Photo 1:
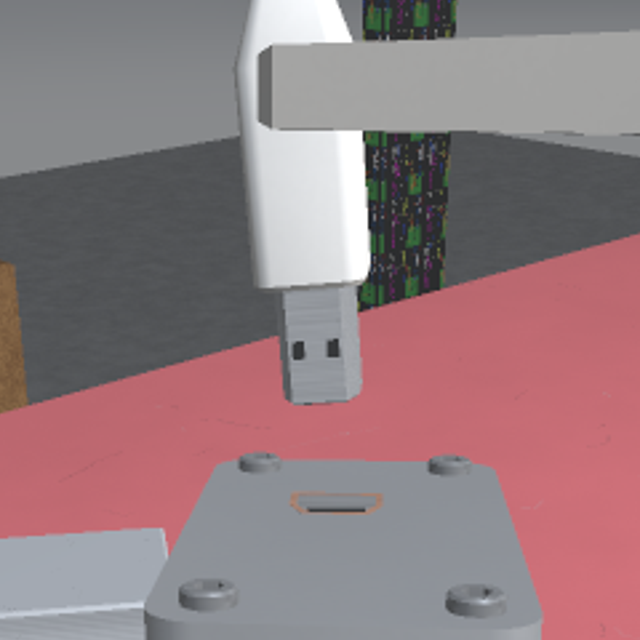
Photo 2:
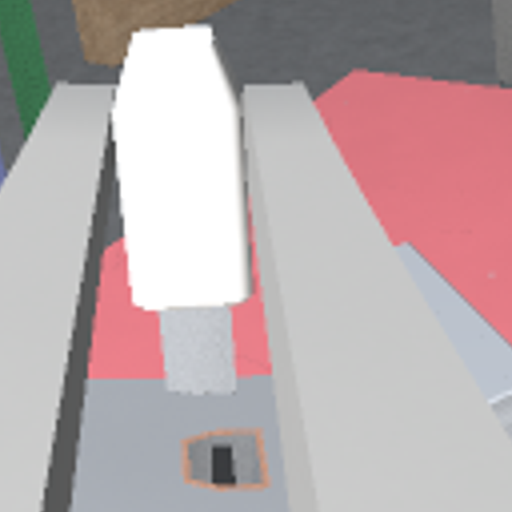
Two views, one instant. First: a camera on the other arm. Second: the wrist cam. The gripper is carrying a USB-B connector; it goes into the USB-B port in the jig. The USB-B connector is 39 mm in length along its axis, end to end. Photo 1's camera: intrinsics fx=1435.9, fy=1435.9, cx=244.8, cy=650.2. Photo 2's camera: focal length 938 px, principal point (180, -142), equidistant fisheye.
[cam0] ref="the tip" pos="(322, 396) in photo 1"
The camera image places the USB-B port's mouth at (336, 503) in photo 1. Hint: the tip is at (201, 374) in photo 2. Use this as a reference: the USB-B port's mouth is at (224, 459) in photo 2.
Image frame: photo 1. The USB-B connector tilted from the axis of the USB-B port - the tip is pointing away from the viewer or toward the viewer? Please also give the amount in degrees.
4° away

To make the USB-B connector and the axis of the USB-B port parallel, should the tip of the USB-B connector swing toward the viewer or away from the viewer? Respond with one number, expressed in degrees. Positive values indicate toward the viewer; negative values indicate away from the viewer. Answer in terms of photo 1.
4

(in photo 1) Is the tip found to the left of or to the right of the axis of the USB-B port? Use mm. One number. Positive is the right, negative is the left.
-2

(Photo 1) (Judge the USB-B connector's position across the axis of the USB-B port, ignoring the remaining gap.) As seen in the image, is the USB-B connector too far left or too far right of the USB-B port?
Too far left
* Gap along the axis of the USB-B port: 12 mm
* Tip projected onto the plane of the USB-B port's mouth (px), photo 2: (199, 451)
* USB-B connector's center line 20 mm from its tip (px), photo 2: (187, 215)
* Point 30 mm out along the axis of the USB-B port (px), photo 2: (230, 247)
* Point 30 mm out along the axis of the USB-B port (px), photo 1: (340, 217)
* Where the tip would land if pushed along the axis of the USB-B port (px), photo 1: (321, 509)
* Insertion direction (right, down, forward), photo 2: [0.00, 0.99, 0.15]
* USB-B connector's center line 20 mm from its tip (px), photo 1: (307, 198)

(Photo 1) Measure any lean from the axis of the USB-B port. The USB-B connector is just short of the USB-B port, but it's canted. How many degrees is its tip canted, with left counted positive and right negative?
-5°

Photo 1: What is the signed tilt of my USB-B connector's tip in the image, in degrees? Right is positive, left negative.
5°

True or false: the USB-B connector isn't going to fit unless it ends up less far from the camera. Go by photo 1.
False

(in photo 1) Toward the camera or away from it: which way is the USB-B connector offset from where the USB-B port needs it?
Toward

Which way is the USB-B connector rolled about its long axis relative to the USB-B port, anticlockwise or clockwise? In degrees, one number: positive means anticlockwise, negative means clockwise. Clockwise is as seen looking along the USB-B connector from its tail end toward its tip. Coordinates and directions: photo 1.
-2
